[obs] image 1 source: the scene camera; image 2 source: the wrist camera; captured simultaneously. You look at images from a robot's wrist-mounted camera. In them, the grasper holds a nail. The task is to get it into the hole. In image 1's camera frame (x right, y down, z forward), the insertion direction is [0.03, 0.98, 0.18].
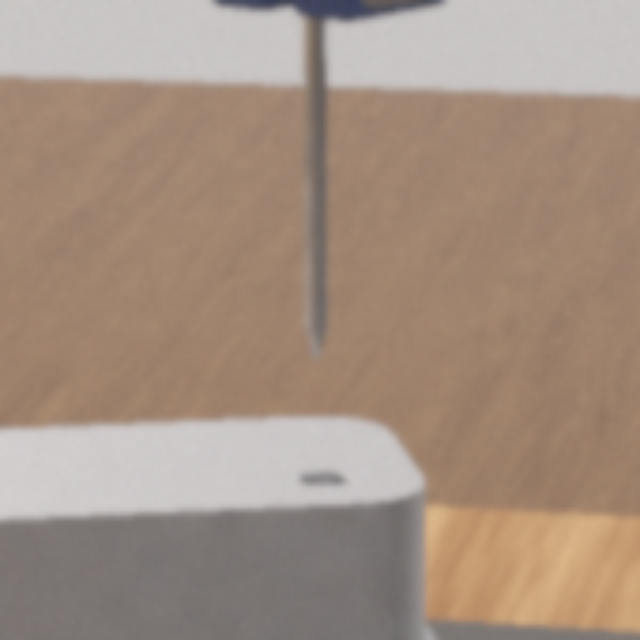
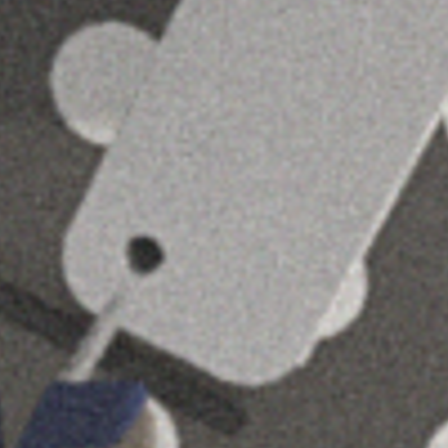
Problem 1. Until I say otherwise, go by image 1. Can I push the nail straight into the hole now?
Yes. It's lined up and straight, so slide it straight in.
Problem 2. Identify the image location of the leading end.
(317, 359)
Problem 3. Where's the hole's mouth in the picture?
(324, 478)
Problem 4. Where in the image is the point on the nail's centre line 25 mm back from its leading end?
(315, 71)
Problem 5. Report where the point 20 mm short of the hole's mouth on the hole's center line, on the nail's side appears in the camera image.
(323, 250)
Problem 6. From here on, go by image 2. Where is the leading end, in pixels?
(126, 291)
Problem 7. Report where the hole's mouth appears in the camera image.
(142, 256)
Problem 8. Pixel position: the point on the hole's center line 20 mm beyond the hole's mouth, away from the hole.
(93, 331)
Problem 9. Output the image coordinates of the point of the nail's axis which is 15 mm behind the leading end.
(87, 354)
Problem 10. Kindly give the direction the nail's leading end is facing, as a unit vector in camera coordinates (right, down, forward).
[0.07, -0.30, 0.95]
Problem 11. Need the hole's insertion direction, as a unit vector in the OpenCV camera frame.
[0.07, -0.30, 0.95]
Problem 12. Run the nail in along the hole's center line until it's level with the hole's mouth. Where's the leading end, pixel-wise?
(149, 255)
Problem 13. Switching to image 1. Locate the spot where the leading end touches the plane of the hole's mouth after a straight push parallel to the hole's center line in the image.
(318, 476)
